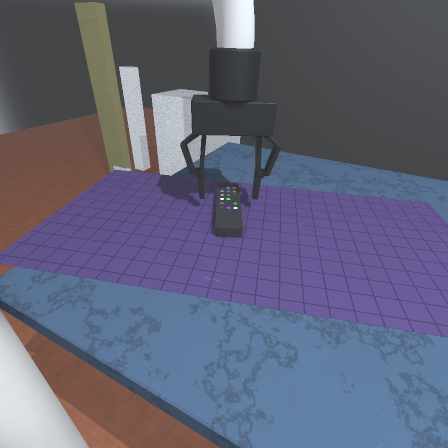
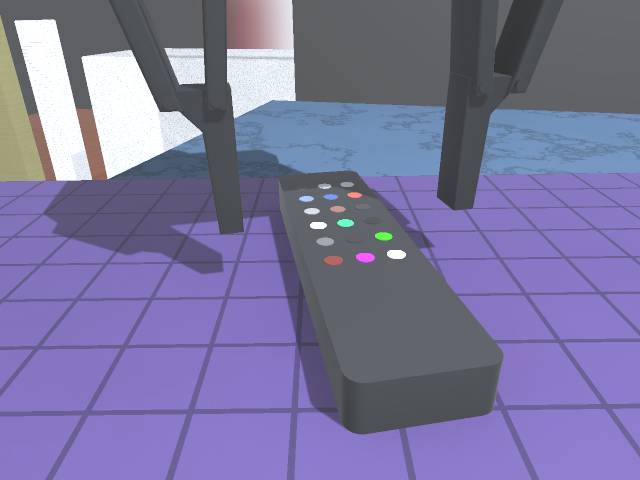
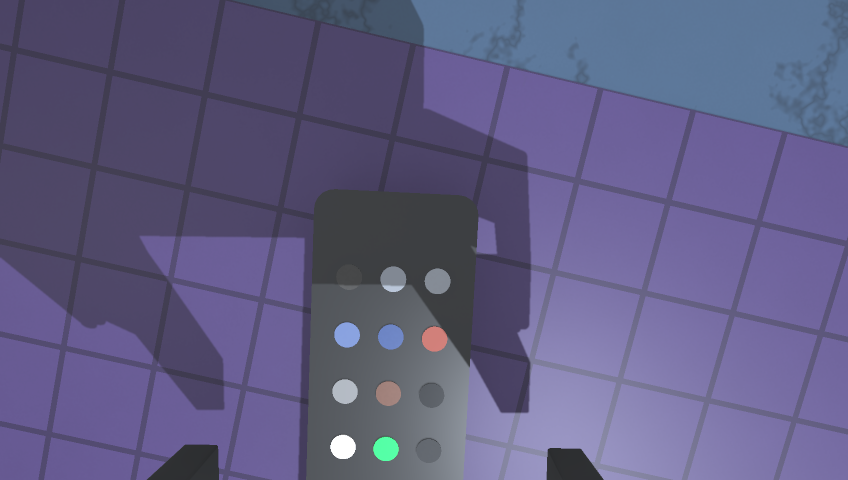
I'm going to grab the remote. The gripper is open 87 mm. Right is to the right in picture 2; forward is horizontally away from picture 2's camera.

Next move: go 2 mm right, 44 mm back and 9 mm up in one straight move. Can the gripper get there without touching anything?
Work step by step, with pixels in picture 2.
Path of the gripper's tip: (347, 212) to (359, 239)
Height above the table: 24 mm to 33 mm
Nothing is in the way.
Answer: Yes
